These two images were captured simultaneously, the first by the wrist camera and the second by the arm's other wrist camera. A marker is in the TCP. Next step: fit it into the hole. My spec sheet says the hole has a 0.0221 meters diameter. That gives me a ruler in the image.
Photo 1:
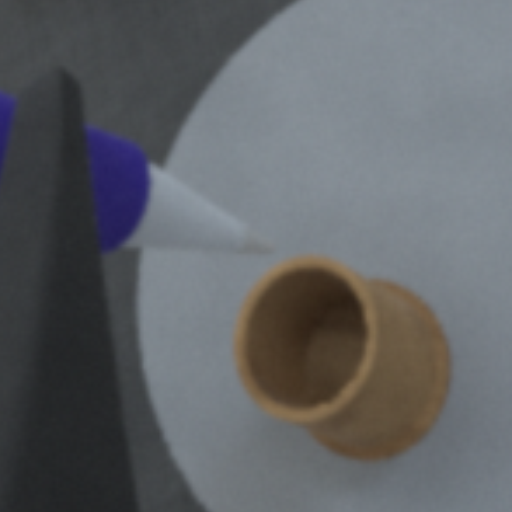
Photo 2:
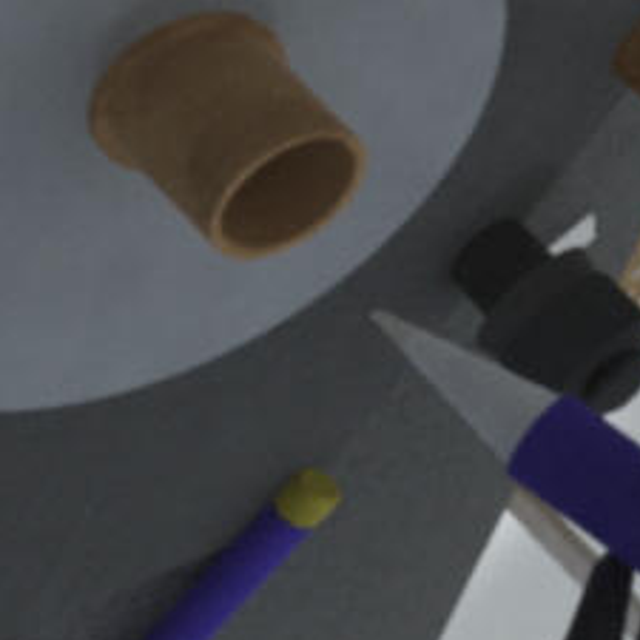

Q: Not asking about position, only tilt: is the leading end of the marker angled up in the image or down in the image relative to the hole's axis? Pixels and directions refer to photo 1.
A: Up

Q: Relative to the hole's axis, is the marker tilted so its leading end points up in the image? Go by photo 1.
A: Yes

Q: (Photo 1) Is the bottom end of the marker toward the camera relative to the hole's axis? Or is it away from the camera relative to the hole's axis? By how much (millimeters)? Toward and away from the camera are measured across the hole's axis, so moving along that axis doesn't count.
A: 0.6 mm toward

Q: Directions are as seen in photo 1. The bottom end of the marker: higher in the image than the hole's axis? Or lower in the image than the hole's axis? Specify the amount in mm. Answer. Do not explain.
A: 9.3 mm higher

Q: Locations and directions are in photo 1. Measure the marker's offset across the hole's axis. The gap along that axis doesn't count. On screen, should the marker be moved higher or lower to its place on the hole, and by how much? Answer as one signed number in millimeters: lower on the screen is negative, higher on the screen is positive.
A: -9.3 mm

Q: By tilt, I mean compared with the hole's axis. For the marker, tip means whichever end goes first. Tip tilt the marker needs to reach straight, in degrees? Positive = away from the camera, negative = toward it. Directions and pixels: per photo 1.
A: +7°

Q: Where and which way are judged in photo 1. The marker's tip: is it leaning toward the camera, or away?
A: toward
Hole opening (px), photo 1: (302, 335)
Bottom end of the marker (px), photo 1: (271, 249)
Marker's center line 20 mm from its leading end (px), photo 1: (177, 218)
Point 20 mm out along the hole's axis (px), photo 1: (235, 302)
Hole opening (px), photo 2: (293, 196)
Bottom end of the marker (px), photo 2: (375, 313)
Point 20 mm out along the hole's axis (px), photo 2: (384, 290)
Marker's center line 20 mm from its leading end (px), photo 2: (475, 387)
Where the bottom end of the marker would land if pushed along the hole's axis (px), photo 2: (296, 231)
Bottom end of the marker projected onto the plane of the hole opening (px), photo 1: (330, 283)
